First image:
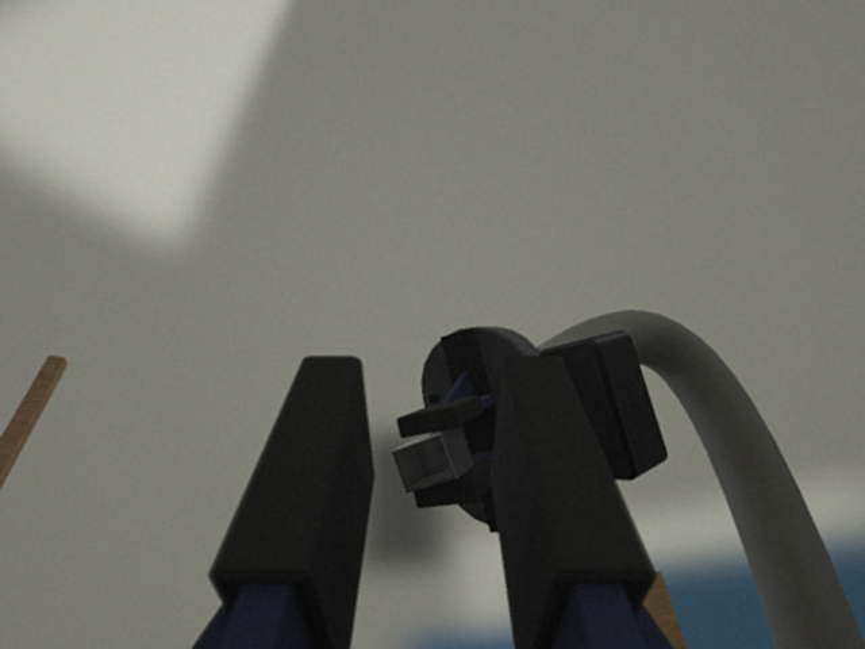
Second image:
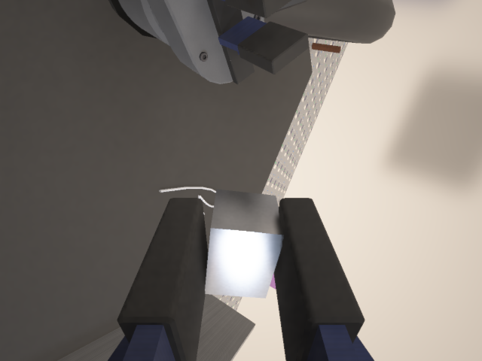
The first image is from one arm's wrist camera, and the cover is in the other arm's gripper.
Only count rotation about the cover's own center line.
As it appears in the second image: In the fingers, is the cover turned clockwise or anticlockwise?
Clockwise
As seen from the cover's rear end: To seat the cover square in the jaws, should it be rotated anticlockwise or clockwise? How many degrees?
8° anticlockwise
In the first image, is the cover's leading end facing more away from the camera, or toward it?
Toward
